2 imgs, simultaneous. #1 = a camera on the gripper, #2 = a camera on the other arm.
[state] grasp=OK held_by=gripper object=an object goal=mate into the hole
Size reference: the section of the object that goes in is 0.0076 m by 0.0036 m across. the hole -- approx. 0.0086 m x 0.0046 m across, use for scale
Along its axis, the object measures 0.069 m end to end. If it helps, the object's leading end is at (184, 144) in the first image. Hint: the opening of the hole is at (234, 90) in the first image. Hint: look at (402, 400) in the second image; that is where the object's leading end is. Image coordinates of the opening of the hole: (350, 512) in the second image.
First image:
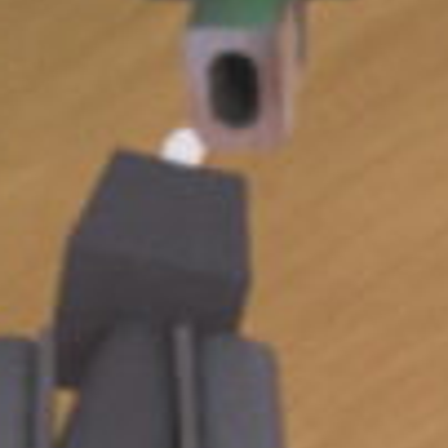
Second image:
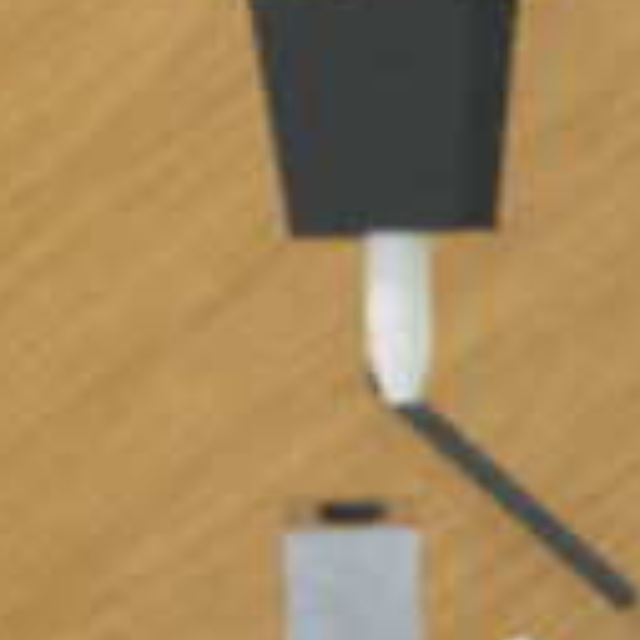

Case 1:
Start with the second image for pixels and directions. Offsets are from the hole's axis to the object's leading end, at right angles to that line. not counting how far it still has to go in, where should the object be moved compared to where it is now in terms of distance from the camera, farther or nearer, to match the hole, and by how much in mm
nearer, 1.8 mm
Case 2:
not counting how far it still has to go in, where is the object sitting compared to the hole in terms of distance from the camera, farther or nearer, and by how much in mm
farther, 1.8 mm
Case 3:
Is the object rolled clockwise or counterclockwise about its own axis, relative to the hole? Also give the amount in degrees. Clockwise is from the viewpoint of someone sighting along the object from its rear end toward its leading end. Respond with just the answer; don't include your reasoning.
15 degrees clockwise
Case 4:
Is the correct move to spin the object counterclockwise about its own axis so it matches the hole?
yes
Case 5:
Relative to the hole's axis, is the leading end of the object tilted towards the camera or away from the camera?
towards
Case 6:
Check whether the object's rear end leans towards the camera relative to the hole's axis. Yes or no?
no
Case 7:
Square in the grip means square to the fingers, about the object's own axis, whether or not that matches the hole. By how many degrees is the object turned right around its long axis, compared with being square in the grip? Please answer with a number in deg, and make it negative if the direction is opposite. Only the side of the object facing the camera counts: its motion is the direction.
-9
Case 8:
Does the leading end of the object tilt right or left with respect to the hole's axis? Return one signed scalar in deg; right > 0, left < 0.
+1
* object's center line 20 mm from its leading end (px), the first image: (157, 265)
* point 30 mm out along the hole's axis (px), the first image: (190, 248)
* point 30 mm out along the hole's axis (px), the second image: (342, 100)
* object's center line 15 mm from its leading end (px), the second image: (395, 196)
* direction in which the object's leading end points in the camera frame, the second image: [0.05, 0.98, 0.18]
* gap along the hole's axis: 8.1 mm
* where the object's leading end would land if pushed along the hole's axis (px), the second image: (404, 506)
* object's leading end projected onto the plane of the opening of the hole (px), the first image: (196, 105)
